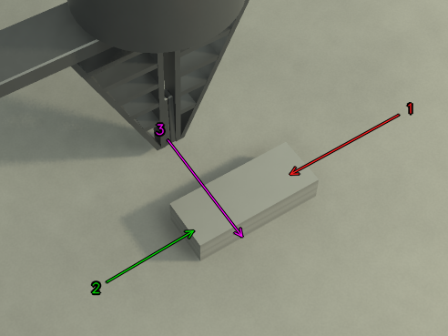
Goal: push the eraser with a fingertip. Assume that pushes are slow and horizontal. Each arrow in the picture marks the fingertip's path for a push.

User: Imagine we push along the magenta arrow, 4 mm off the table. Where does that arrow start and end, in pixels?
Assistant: From [167, 140] to [241, 236]

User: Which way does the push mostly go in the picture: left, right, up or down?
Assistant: down

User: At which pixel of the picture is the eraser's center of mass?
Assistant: [244, 199]

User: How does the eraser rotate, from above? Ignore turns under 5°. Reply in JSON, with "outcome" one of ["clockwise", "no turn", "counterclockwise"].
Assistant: {"outcome": "counterclockwise"}
